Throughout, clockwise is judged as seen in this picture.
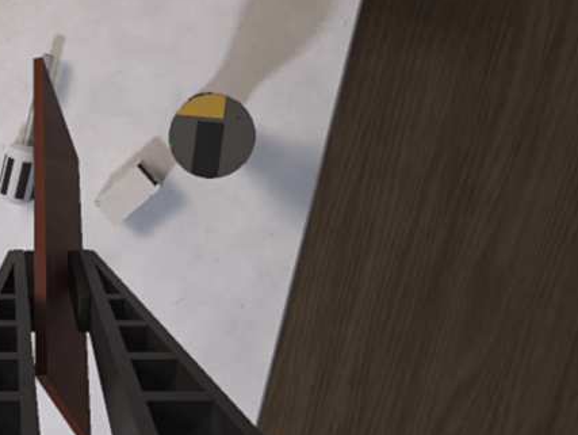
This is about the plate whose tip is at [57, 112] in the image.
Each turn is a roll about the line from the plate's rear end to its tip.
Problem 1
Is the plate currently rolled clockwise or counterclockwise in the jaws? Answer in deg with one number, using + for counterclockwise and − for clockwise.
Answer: 16.7
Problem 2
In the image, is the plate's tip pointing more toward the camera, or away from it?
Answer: Away
